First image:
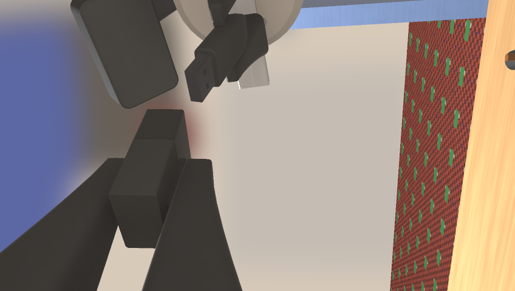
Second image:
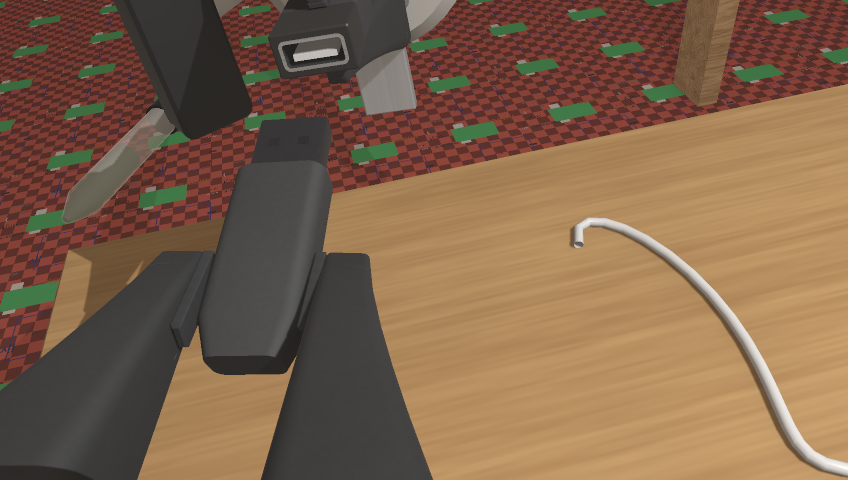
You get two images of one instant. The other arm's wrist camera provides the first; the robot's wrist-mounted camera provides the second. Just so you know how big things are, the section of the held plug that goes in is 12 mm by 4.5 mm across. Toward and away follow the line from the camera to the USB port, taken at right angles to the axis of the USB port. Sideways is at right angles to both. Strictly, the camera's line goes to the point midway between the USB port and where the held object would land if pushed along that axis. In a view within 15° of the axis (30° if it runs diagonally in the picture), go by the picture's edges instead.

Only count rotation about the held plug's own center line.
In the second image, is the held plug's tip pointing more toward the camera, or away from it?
Away
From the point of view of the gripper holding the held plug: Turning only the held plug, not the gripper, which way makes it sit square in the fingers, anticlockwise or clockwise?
Clockwise
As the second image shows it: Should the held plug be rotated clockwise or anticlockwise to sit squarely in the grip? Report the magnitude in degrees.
6° clockwise
